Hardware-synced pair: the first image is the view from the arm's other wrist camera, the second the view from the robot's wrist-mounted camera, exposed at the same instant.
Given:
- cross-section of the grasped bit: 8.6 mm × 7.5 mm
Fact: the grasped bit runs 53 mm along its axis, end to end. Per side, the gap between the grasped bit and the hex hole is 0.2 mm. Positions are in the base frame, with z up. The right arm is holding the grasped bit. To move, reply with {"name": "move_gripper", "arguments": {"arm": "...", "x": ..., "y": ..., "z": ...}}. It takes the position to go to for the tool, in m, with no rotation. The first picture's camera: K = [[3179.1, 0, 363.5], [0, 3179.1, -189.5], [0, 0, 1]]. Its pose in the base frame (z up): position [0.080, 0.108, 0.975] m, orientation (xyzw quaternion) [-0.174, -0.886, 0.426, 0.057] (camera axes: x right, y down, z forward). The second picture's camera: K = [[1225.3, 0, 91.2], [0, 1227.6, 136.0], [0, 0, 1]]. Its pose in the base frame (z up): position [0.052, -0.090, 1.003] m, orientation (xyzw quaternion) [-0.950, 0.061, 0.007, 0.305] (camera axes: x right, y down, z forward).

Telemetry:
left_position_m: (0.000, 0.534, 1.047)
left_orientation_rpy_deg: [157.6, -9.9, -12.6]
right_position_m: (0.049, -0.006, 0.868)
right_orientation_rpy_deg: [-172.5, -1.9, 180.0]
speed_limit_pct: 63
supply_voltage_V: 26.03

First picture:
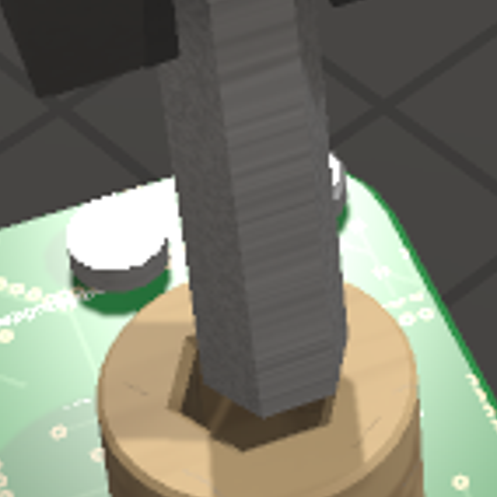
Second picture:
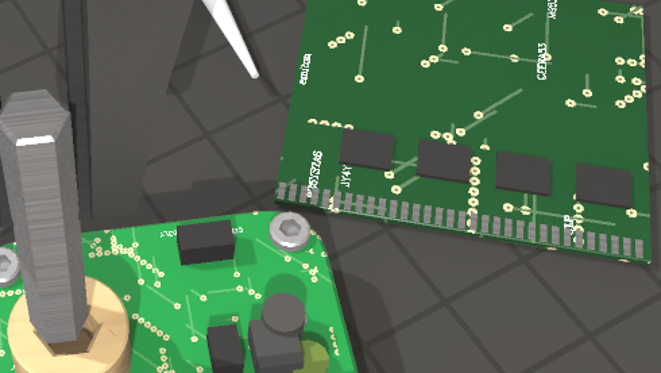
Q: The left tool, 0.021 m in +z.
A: {"name": "move_gripper", "arguments": {"arm": "left", "x": 0.000, "y": 0.534, "z": 1.068}}

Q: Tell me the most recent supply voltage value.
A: 26.03 V
